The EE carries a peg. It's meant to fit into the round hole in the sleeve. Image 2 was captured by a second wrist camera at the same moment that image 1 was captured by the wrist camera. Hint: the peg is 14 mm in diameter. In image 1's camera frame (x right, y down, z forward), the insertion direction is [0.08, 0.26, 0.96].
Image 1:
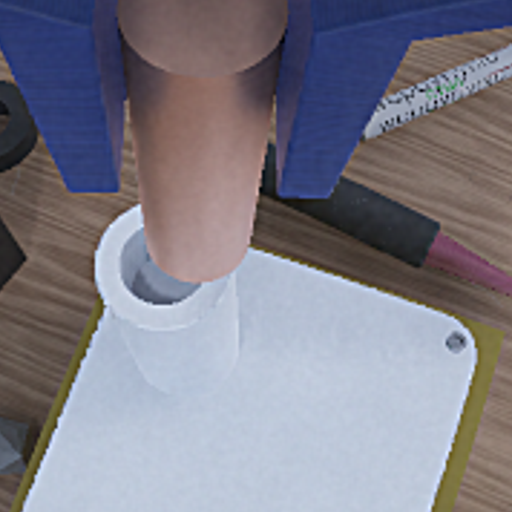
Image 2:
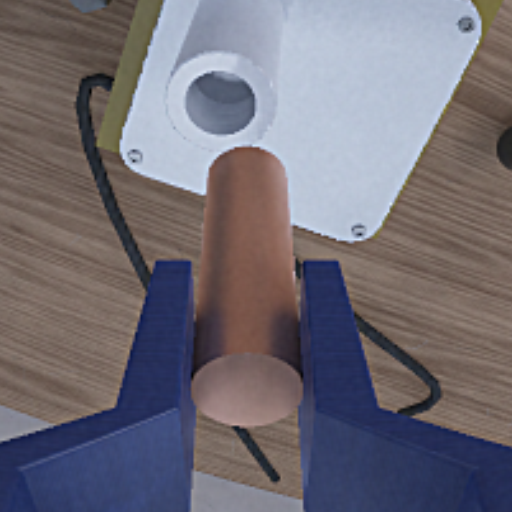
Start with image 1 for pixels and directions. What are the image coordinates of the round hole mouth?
(163, 262)

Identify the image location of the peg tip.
(197, 233)

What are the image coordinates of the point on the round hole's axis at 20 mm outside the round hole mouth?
(149, 210)

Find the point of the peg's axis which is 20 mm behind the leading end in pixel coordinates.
(199, 164)

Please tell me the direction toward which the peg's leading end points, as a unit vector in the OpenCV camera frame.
[0.01, 0.26, 0.97]

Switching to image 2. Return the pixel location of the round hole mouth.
(220, 103)

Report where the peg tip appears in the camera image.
(247, 180)

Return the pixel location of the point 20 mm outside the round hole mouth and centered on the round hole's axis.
(208, 155)

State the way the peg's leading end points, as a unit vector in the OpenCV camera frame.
[0.00, -0.52, 0.85]

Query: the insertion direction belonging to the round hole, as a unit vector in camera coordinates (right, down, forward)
[0.07, -0.52, 0.85]

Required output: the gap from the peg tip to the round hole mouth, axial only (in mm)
21 mm

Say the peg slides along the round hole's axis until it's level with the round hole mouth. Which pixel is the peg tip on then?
(254, 123)

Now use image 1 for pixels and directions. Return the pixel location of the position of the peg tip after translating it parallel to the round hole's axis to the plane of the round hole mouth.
(206, 286)

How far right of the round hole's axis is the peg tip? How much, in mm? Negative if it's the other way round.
6

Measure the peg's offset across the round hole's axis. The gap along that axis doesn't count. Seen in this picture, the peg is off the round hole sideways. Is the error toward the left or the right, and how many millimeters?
Toward the right, 6 mm

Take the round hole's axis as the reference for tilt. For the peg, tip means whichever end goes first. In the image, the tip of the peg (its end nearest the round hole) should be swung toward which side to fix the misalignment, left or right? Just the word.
right

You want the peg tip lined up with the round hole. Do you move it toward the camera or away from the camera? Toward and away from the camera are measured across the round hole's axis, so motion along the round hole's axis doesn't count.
Away

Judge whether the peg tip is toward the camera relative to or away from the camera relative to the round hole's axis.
Toward

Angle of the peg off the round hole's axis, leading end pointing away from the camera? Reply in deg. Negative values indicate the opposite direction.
1
